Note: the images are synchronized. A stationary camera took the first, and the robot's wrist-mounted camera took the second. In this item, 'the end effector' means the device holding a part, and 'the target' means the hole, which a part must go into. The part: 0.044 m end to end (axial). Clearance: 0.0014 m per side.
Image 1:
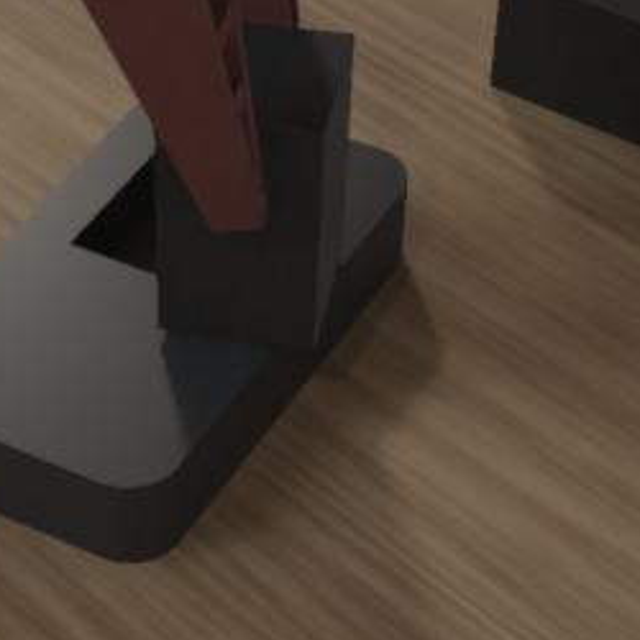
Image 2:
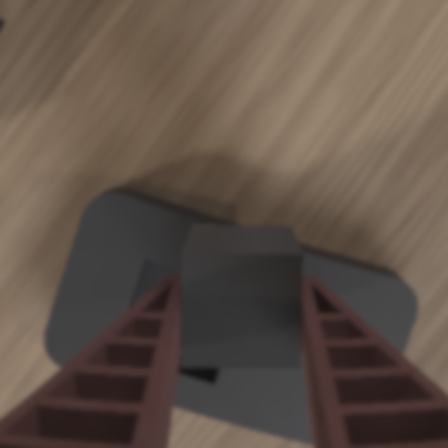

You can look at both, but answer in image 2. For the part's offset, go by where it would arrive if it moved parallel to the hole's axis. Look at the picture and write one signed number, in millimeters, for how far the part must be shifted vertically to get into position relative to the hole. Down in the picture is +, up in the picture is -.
+15.5 mm
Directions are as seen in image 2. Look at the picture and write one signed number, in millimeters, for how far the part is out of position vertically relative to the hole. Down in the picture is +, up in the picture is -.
-15.5 mm
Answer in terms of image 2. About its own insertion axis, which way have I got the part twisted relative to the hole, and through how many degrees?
Counterclockwise, through 18 degrees.
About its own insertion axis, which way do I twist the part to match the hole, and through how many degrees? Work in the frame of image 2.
Clockwise, through 18 degrees.
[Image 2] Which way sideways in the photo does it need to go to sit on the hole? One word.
left
